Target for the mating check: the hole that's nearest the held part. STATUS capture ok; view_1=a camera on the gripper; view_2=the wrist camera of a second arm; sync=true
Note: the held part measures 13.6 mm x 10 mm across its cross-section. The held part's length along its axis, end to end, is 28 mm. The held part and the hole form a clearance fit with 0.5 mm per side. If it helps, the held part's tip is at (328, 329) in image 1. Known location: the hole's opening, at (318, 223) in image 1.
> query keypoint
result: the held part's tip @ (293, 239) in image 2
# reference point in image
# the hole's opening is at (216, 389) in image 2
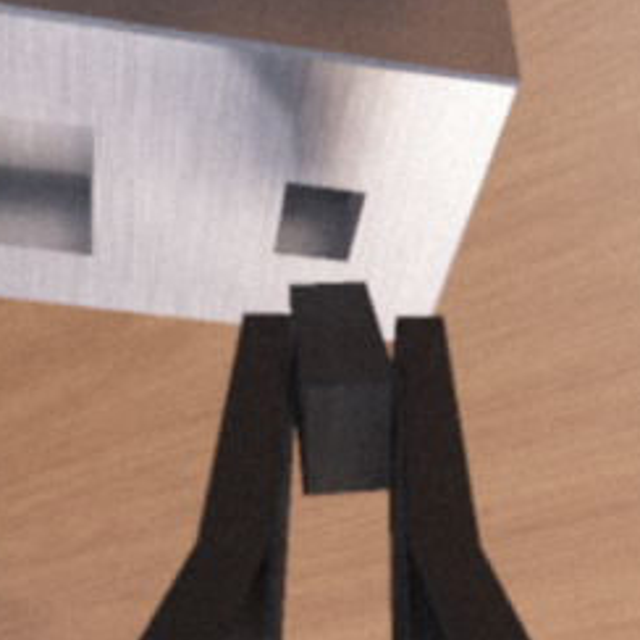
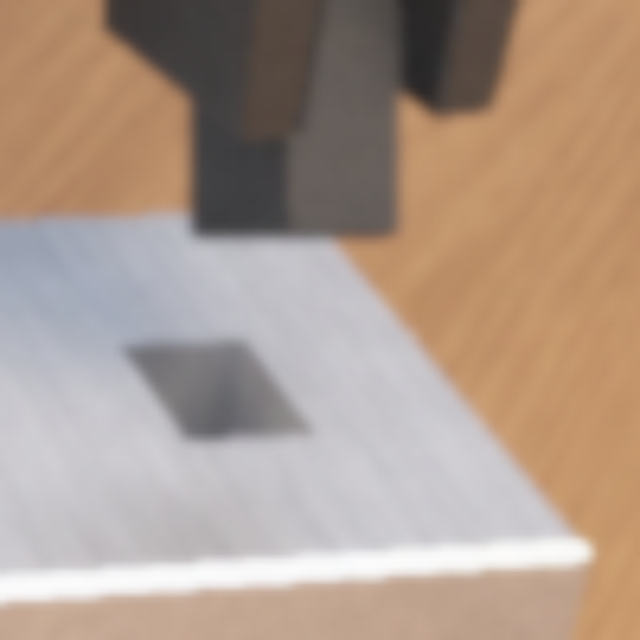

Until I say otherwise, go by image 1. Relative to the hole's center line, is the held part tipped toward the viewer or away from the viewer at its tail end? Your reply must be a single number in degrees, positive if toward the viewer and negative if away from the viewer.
29
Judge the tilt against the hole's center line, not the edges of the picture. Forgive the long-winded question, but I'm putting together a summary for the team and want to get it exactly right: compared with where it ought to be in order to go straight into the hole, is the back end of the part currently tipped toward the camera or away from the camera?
Toward
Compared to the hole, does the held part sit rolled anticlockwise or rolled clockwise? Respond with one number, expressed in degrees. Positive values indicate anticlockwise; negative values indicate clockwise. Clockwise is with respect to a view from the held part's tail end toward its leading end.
9
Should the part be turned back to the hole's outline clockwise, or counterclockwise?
clockwise
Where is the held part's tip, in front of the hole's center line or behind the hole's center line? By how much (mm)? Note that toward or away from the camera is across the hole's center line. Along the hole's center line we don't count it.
Behind, 4 mm
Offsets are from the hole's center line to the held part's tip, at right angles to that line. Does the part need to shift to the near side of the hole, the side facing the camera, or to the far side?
near
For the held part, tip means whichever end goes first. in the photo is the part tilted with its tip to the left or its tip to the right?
left
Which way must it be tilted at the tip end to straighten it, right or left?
right
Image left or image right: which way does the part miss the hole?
Image right
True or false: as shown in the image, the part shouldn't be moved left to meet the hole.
False
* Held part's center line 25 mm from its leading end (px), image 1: (346, 426)
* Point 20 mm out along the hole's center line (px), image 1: (314, 342)
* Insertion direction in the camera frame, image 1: [0.00, -0.69, 0.72]
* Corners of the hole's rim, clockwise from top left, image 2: (117, 345), (245, 339), (317, 435), (185, 442)
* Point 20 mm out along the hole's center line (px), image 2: (261, 161)
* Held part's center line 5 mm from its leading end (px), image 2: (293, 173)
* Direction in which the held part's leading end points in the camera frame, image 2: [0.01, 1.00, -0.02]
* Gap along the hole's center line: 15 mm
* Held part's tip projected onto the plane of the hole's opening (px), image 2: (259, 411)
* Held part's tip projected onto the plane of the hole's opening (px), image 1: (330, 242)
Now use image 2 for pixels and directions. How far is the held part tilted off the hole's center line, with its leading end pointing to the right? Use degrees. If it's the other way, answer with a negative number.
12
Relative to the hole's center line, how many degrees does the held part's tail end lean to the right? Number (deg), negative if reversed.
-12
